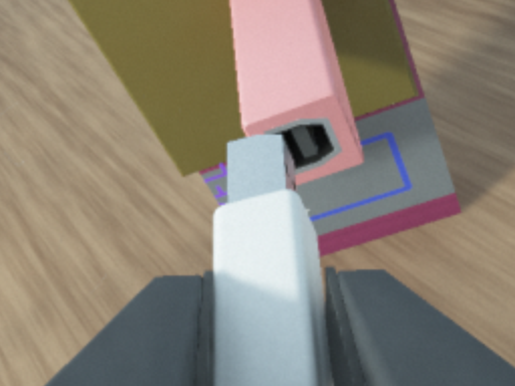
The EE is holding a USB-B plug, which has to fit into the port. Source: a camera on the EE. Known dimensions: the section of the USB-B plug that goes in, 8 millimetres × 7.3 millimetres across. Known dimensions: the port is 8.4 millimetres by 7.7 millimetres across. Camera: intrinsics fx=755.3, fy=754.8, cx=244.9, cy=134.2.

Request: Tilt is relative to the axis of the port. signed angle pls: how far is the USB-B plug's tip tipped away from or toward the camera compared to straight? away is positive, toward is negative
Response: -3°
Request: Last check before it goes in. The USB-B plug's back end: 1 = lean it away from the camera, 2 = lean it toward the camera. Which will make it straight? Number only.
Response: 2
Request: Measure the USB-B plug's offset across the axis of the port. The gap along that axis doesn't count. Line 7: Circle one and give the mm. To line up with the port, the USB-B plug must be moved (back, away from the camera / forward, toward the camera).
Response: Back, away from the camera, 7.4 mm
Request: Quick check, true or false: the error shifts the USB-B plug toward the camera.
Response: True
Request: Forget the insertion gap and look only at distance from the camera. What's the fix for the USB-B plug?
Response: Move it away from the camera.
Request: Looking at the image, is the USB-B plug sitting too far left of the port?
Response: Yes
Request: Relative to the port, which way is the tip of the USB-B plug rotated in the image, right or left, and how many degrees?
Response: Right, 3 degrees
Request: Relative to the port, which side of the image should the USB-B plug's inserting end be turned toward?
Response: Left
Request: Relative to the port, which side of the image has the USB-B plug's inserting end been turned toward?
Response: Right
